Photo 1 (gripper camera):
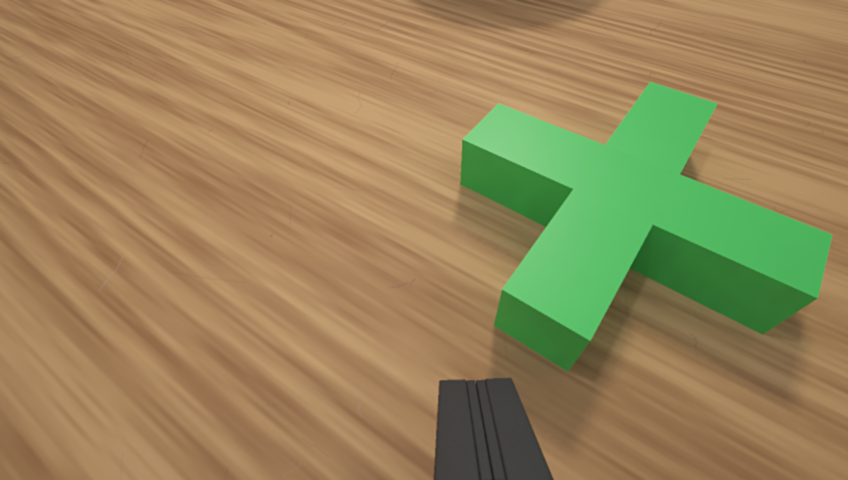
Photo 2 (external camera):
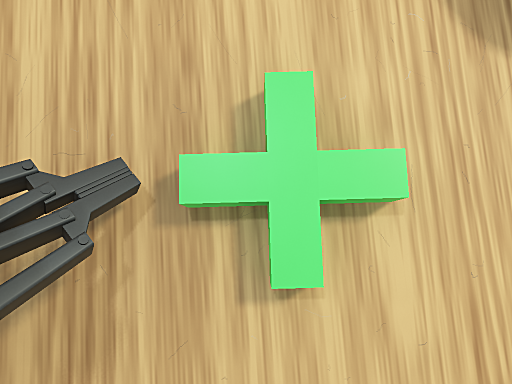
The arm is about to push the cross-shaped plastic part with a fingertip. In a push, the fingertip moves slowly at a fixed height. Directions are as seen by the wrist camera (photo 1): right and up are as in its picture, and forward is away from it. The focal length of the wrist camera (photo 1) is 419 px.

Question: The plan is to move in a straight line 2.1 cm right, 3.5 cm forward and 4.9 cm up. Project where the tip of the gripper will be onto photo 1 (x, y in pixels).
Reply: [522, 217]

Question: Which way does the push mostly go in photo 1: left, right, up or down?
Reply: up

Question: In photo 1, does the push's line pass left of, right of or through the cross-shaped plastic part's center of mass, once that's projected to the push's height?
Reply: Left of it

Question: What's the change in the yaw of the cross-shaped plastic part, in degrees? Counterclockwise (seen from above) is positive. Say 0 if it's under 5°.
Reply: -16

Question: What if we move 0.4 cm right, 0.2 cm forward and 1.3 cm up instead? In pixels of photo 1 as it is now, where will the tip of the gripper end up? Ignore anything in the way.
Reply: [487, 344]
